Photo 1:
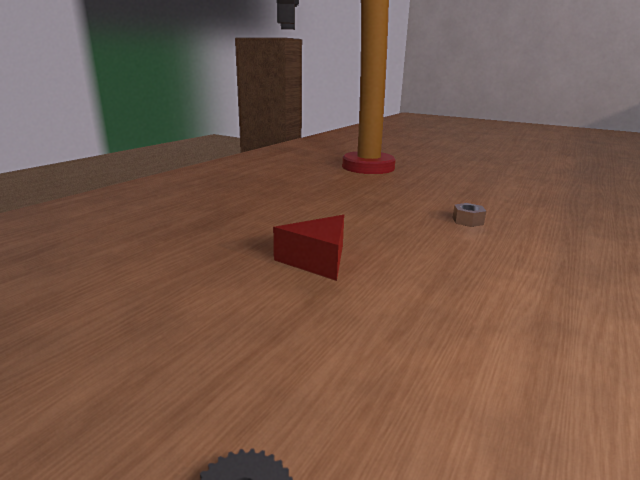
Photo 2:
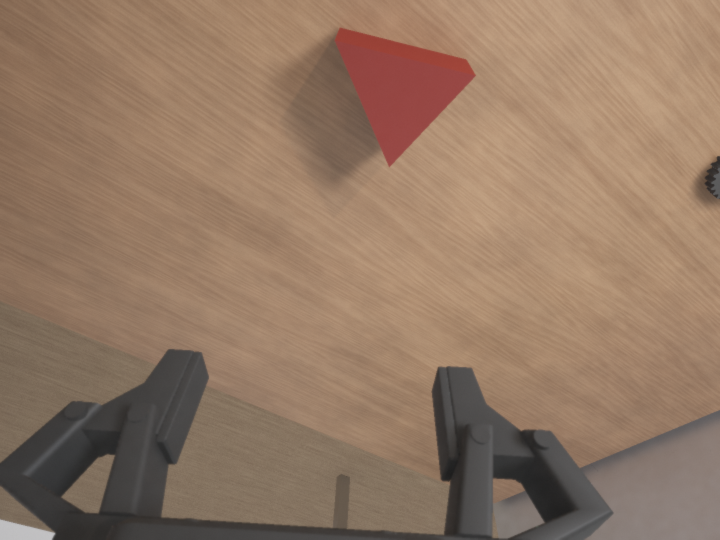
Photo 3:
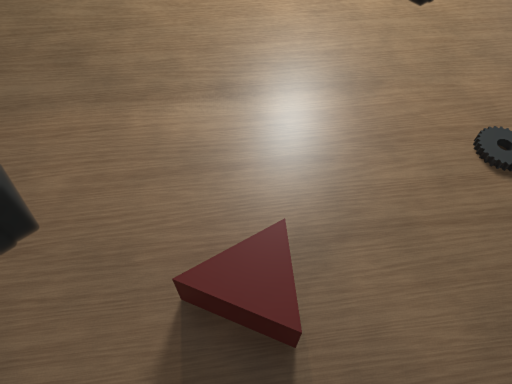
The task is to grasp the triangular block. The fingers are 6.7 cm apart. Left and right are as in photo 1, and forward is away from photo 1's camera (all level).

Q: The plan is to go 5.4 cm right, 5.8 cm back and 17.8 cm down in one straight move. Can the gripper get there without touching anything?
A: No
